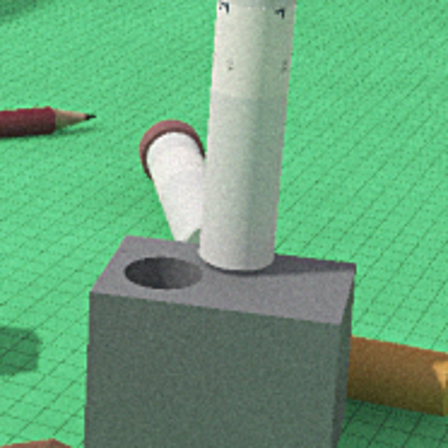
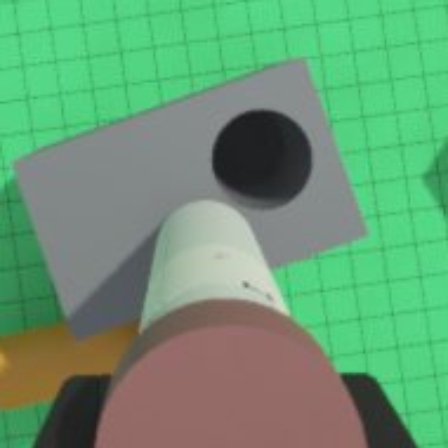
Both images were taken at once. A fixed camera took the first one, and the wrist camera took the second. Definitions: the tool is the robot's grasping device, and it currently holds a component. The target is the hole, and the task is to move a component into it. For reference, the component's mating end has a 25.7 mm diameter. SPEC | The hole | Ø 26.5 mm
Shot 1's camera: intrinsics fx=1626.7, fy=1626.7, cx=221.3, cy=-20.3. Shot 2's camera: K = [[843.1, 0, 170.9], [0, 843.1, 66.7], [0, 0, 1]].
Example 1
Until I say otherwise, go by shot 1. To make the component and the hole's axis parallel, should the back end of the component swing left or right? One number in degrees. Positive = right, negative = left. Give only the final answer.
-1.0
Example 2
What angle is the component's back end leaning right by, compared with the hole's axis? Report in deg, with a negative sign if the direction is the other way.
1.0
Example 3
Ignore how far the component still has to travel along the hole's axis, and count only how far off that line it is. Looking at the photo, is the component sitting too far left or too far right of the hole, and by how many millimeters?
Too far right, 24.3 mm
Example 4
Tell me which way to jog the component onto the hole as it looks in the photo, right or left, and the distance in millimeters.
Left, 24.3 millimeters
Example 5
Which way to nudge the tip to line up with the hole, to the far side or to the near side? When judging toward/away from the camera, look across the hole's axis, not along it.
Near side
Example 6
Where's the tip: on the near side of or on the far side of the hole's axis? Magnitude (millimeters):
12.7 mm to the far side
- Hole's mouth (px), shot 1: [163, 272]
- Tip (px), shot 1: [236, 257]
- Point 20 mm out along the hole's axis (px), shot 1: [166, 216]
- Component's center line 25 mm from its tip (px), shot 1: [241, 188]
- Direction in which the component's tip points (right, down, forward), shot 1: [-0.07, 0.97, 0.24]
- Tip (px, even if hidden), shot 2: [205, 249]
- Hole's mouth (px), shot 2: [262, 159]
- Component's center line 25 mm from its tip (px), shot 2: [208, 271]
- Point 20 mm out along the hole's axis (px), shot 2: [271, 167]
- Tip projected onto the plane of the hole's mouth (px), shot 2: [205, 248]
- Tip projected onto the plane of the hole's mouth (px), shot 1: [236, 261]
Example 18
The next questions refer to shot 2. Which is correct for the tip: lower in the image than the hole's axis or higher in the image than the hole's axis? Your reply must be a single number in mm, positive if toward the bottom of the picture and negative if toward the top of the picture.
23.1
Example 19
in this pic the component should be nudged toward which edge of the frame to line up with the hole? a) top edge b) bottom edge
a
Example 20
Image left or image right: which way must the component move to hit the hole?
Image right
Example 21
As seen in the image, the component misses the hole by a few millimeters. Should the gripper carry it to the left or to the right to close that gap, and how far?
To the right, 14.8 mm
